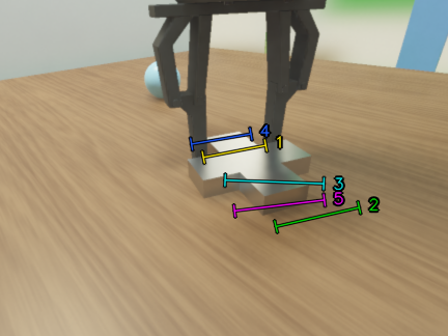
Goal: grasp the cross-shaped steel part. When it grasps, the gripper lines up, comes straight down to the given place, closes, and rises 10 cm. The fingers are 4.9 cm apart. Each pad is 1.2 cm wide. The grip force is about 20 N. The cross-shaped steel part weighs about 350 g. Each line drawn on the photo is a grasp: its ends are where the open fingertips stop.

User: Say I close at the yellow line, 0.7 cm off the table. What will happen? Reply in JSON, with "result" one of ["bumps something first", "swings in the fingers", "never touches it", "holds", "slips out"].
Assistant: {"result": "holds"}
